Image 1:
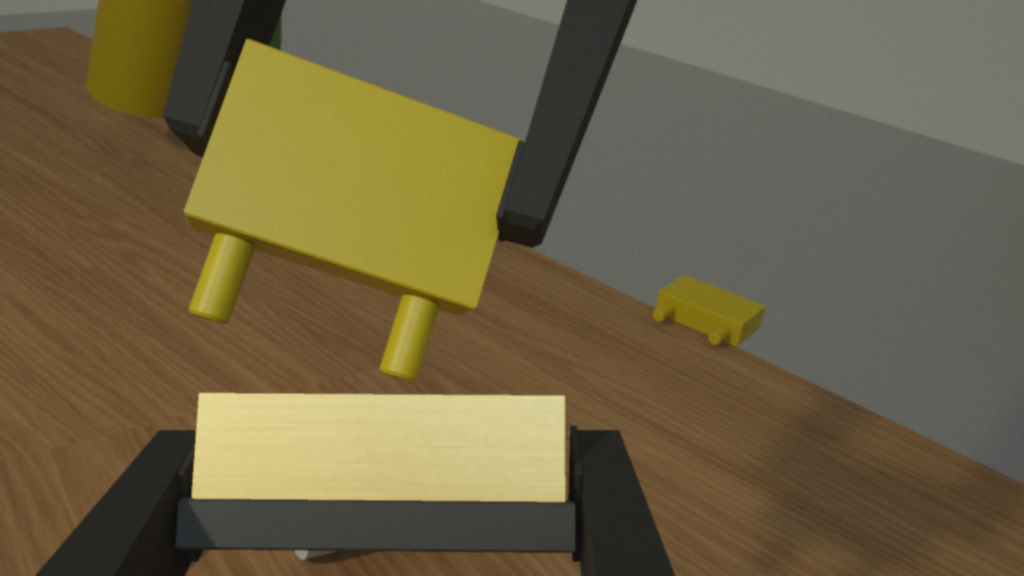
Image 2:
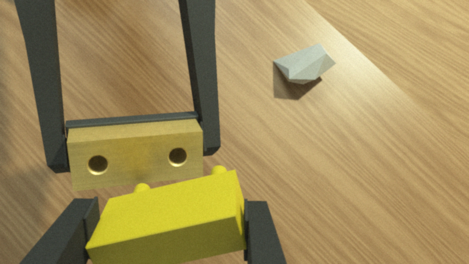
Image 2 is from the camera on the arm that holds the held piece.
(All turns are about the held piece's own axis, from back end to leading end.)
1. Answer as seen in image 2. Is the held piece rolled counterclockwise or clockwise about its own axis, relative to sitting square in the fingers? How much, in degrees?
Counterclockwise, 15°
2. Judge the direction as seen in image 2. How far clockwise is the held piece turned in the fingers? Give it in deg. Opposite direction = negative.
-15
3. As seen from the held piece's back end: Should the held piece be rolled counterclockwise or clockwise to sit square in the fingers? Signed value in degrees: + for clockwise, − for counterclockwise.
+15
